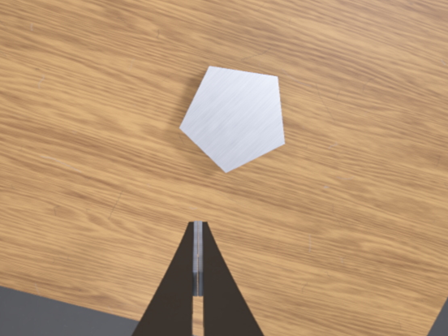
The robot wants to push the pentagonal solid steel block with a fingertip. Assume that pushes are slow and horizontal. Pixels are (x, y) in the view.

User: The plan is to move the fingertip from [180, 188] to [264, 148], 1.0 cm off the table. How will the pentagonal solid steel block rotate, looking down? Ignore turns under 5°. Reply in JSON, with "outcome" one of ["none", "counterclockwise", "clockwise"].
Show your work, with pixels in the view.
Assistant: In the view, it goes mostly right.
The center of mass is at [233, 117].
The push's line passes below the center of mass.
Pushing right, below the center of mass, turns it counterclockwise.
Answer: {"outcome": "counterclockwise"}
